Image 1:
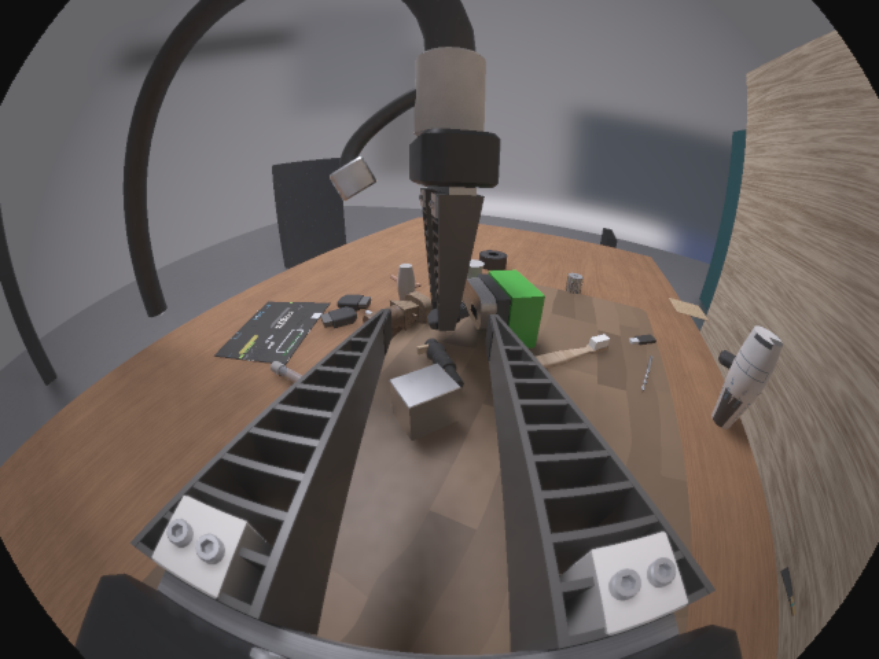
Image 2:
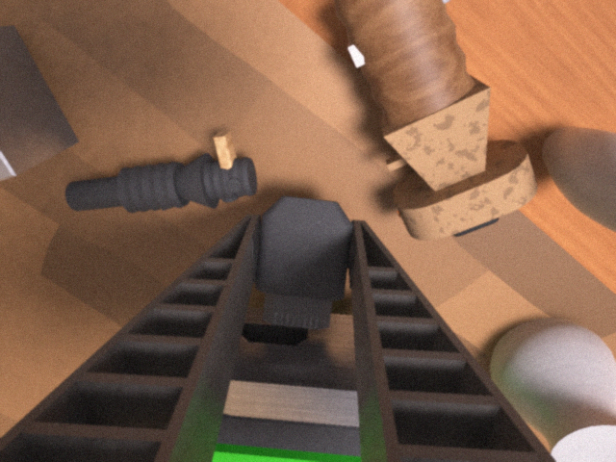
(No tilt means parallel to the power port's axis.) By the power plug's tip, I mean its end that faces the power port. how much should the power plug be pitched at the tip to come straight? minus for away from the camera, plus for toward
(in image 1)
-13°
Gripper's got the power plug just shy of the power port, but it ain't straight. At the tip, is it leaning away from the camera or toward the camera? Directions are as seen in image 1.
Toward
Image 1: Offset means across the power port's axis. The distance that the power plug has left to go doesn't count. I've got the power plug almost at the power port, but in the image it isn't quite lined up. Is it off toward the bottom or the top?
top
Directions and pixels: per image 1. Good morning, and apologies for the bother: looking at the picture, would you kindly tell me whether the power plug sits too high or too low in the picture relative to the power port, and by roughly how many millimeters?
Too high, by 4 mm
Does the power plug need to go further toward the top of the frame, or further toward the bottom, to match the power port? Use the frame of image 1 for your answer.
Further toward the bottom
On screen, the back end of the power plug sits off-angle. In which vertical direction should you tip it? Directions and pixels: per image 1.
Up
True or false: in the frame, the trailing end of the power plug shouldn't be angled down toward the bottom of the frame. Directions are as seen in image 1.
True
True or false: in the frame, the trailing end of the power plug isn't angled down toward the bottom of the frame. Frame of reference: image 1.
False
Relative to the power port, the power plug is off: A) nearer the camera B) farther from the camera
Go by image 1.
B
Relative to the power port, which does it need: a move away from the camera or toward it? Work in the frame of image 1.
toward
